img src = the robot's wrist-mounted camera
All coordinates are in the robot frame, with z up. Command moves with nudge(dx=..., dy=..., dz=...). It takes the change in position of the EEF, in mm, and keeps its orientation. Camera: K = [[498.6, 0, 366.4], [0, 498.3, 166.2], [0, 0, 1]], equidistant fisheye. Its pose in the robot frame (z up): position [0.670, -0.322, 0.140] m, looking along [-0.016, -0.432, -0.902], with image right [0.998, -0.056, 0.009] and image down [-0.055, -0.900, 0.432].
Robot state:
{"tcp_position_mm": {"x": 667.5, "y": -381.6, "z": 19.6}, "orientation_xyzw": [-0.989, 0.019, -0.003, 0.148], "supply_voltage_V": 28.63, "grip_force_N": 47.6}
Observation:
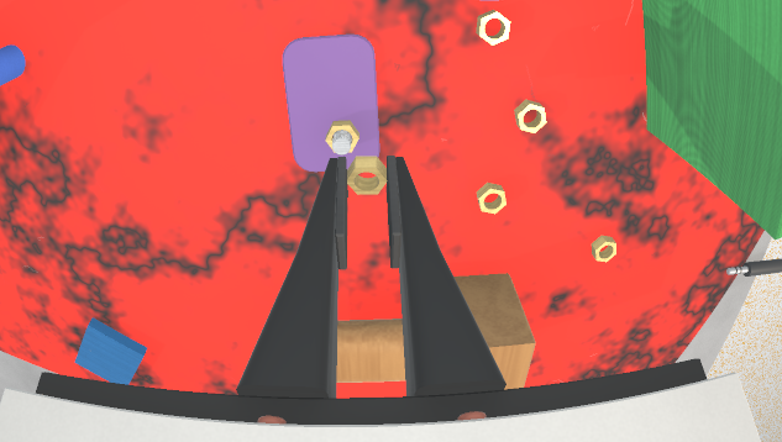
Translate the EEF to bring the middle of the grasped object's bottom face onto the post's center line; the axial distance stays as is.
nudge(dx=-8.0, dy=-1.9, dz=0.0)
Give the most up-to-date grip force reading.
47.6 N
